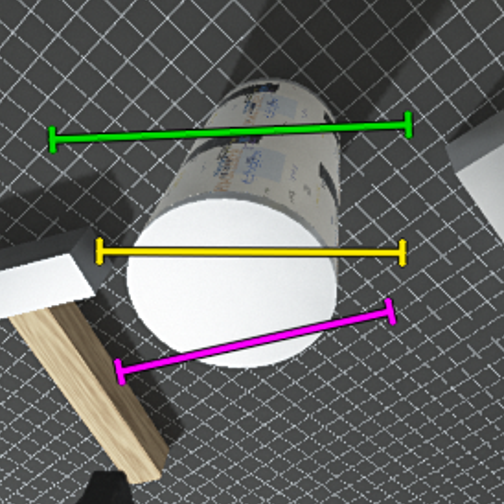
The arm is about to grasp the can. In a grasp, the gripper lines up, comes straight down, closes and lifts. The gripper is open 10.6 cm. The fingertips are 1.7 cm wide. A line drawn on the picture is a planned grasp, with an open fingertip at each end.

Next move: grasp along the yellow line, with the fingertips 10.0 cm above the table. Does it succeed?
Yes.
